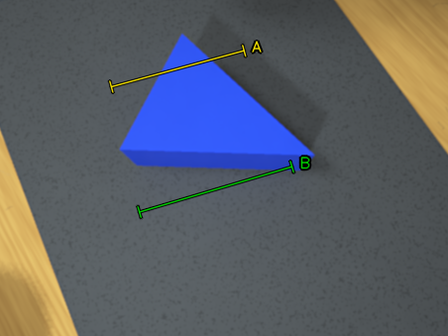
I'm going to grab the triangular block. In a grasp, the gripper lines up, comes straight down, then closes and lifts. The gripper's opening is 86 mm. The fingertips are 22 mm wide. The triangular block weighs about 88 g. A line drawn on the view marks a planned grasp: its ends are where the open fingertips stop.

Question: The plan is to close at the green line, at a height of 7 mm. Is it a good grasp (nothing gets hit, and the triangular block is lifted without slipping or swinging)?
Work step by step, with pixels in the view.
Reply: Open fingertips: (139, 212) and (291, 166)
Way in: a finger hits the triangular block at (297, 140).
Answer: No
